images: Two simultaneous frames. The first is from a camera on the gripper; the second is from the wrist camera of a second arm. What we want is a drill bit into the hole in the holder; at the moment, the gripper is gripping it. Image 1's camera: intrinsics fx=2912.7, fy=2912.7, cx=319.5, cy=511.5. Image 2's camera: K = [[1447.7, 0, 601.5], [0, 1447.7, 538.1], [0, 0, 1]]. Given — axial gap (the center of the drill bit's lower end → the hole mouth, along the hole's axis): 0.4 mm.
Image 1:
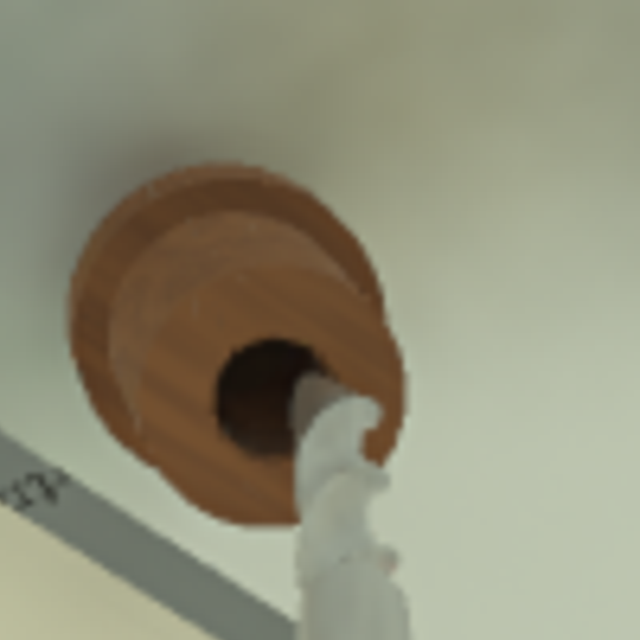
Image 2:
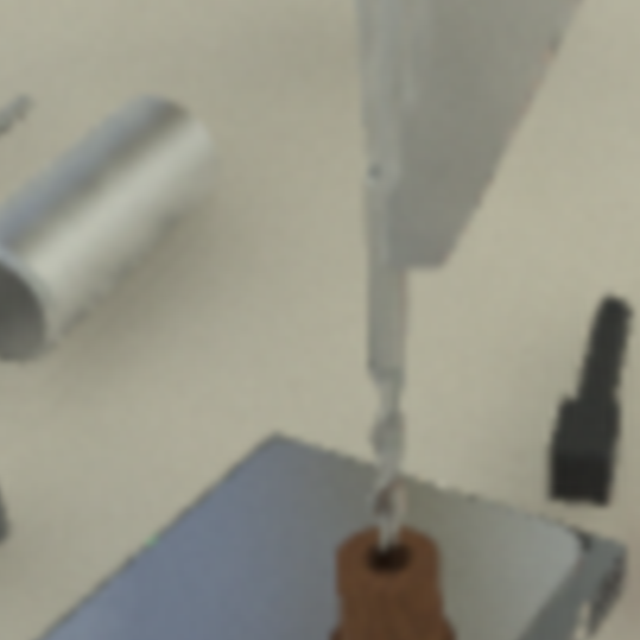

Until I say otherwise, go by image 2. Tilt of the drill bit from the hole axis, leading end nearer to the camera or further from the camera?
further
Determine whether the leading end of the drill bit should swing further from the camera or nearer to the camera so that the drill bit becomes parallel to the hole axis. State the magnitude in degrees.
8.7 degrees nearer
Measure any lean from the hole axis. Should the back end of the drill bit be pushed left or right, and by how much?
Left, 2.3°
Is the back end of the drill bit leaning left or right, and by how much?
Right, 2.3°
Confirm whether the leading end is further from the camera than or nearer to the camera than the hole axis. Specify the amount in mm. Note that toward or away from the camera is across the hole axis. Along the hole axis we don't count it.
3.3 mm further
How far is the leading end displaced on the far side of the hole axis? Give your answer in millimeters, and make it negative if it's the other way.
3.3
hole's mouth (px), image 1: (273, 398)
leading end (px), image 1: (335, 403)
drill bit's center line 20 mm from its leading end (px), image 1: (344, 518)
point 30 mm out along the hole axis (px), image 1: (378, 559)
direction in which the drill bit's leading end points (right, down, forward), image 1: [-0.02, -0.31, 0.95]
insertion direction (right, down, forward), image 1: [-0.17, -0.27, 0.95]
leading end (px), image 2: (387, 540)
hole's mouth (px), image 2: (387, 557)
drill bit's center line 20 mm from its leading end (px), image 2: (387, 437)
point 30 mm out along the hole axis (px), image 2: (376, 374)
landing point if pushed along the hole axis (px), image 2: (387, 542)
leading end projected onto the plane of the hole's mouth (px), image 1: (334, 401)
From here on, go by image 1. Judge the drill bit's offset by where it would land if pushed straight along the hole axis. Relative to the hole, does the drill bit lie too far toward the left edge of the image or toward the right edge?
It lies too far toward the right edge.
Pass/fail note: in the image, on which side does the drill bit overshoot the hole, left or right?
Right
